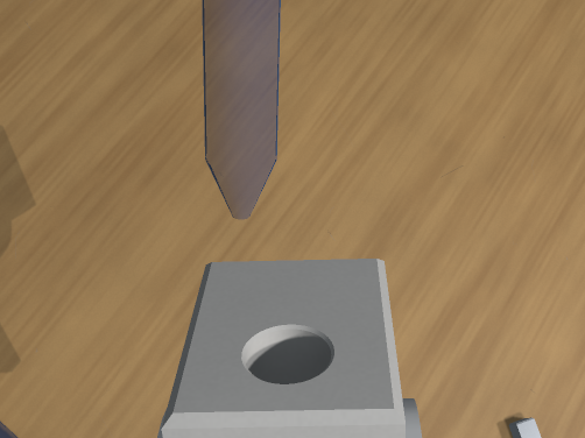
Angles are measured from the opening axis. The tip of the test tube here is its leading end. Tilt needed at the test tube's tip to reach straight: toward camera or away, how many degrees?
Away, 2.7°

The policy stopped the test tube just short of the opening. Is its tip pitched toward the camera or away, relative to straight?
Its tip is pitched toward the camera.

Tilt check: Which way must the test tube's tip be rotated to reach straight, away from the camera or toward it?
The tip must be rotated 2.7° away from the camera.

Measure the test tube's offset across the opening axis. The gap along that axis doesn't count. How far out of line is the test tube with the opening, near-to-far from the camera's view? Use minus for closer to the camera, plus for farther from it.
-2.6 mm

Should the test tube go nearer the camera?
No

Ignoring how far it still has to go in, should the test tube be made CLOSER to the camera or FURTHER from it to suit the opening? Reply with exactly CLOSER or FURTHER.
FURTHER

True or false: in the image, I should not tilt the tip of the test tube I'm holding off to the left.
True

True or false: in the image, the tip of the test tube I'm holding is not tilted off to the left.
False

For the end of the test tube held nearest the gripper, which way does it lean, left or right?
right

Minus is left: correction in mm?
4.7 mm

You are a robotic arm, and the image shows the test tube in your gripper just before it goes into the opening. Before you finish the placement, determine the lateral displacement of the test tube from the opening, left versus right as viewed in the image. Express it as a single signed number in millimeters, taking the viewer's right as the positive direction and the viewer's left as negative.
-4.7 mm

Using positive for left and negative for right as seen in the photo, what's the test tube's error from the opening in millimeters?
+4.7 mm
